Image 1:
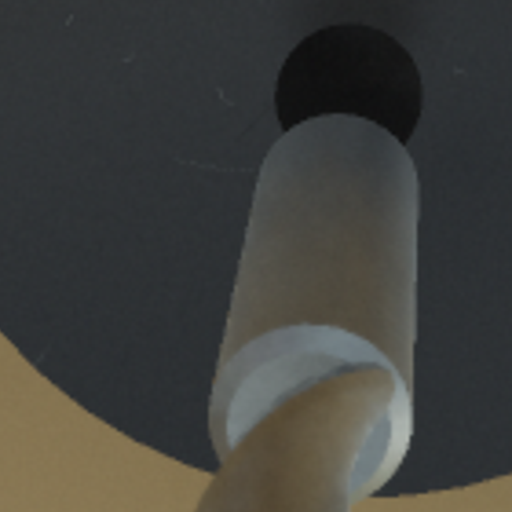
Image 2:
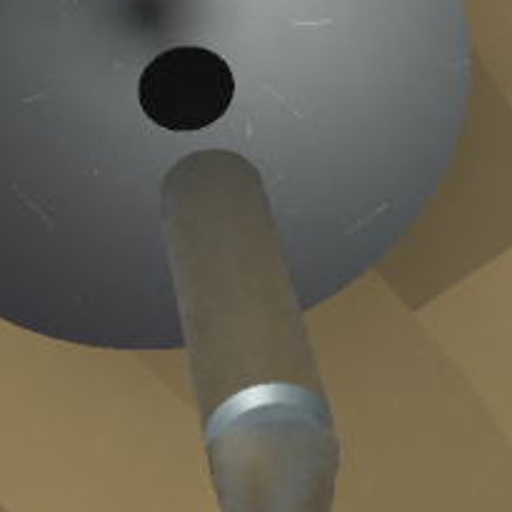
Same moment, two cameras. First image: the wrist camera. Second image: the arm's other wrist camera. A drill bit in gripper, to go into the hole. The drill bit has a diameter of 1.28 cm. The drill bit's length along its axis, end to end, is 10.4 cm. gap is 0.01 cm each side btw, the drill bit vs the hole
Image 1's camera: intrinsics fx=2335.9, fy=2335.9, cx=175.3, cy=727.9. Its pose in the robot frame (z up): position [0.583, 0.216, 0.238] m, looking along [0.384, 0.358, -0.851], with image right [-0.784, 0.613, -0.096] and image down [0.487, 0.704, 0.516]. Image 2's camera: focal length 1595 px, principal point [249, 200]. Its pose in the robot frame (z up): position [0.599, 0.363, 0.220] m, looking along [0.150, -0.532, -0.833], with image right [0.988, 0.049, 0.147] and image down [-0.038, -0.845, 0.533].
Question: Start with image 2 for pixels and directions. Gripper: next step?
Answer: It's lined up and straight, so push it straight in.
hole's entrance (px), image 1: [348, 98]
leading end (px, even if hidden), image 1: [338, 189]
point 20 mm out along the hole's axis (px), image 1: [340, 168]
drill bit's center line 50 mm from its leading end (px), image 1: [306, 450]
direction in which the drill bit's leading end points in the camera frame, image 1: [0.10, -0.52, 0.85]
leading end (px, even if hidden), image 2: [209, 188]
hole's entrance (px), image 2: [186, 89]
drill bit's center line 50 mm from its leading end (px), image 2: [276, 465]
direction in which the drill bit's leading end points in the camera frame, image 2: [-0.15, -0.53, 0.83]
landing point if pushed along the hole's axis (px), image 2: [186, 89]
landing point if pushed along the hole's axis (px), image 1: [348, 97]
